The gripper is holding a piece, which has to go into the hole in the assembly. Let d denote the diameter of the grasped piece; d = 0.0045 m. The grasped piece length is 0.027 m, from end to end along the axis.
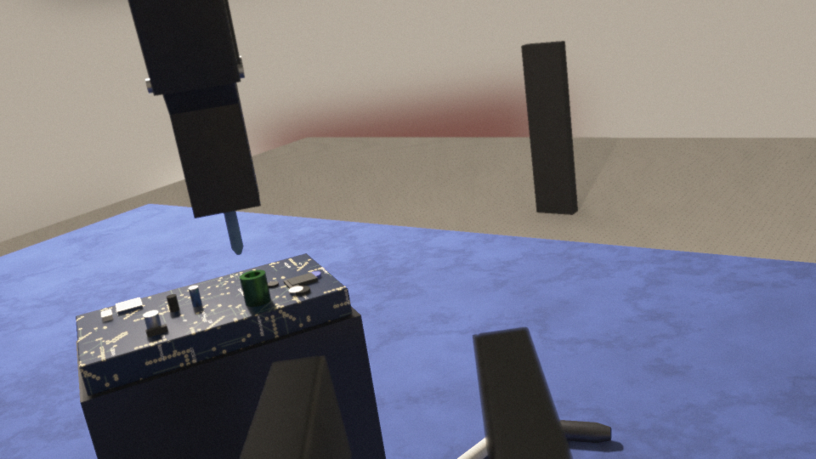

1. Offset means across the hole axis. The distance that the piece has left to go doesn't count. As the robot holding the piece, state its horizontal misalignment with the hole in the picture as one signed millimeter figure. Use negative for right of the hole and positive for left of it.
+3.2 mm
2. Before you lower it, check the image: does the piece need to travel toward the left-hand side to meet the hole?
No
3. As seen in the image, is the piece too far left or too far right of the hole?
Too far left
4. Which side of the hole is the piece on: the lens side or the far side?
the far side
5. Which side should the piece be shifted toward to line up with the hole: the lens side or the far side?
the lens side
